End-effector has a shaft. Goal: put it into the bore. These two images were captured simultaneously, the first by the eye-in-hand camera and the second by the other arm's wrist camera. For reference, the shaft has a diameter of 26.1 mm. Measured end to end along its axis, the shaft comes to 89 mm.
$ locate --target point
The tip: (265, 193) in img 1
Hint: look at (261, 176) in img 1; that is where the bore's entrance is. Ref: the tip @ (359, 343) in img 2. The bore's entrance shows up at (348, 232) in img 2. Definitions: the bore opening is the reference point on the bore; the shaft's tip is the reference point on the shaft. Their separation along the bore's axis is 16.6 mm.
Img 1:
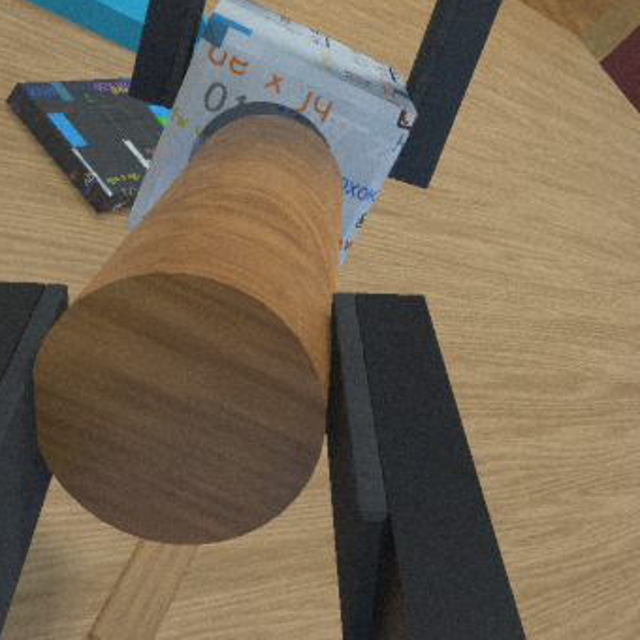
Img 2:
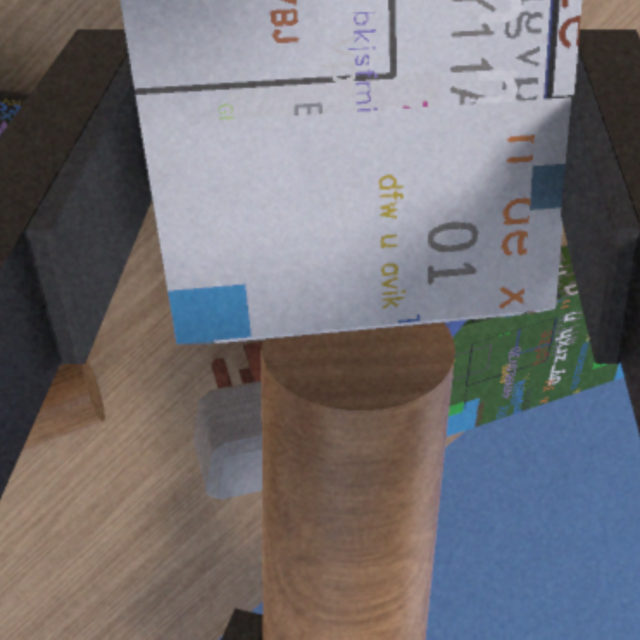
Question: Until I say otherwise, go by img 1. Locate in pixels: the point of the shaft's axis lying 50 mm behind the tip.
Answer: (230, 282)
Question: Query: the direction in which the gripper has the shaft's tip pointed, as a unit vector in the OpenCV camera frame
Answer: [0.09, -0.38, 0.92]
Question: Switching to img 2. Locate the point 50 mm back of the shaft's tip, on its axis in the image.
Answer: (346, 598)
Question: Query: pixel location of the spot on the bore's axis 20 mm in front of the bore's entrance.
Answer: (354, 351)
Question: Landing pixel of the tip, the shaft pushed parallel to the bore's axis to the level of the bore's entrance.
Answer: (354, 242)
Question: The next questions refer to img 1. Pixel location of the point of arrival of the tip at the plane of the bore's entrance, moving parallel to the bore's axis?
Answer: (269, 166)
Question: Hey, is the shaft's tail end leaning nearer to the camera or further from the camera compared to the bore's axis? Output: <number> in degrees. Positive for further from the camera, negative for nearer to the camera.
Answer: -4
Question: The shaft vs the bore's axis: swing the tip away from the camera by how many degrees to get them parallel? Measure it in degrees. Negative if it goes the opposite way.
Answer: -4
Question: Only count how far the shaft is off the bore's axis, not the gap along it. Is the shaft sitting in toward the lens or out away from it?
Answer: in
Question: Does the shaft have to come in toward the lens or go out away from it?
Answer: out
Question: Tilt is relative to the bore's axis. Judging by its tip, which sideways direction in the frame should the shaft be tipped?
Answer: Left
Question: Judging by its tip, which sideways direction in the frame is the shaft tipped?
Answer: Right
